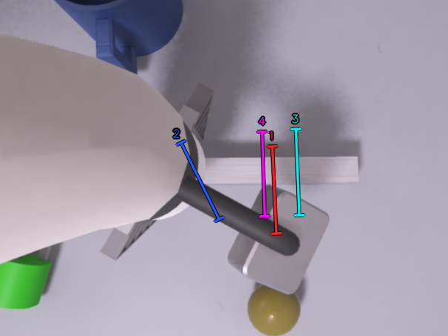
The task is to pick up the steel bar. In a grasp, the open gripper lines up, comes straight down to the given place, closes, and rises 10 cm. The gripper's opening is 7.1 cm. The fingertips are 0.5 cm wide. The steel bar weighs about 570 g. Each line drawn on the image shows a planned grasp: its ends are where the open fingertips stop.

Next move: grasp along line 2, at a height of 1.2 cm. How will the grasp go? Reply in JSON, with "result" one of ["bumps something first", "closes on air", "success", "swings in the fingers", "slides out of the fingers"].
{"result": "swings in the fingers"}
